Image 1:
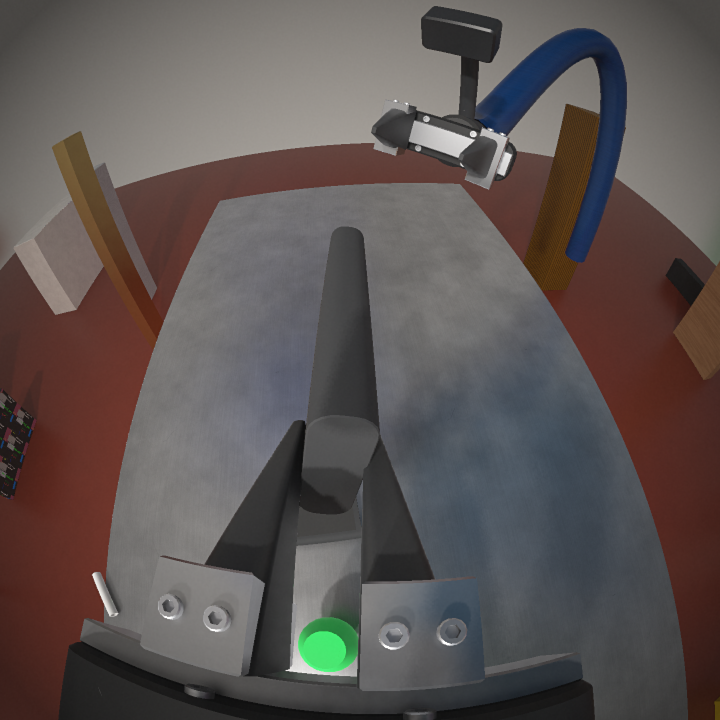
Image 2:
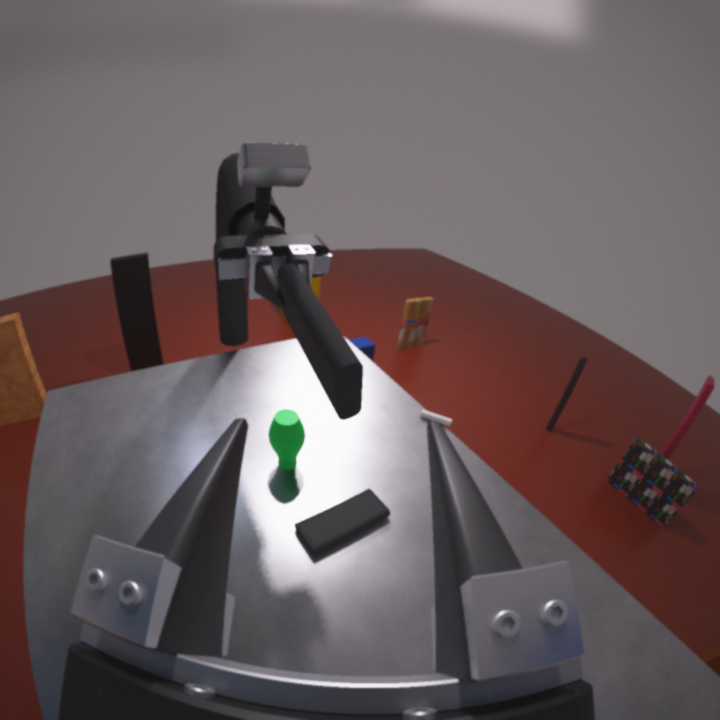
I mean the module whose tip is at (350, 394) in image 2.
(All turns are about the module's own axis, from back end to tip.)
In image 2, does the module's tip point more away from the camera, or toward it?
Toward
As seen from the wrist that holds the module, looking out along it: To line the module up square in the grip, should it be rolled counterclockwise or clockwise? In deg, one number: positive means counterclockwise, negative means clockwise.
11.8
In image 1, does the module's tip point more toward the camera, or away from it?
Away
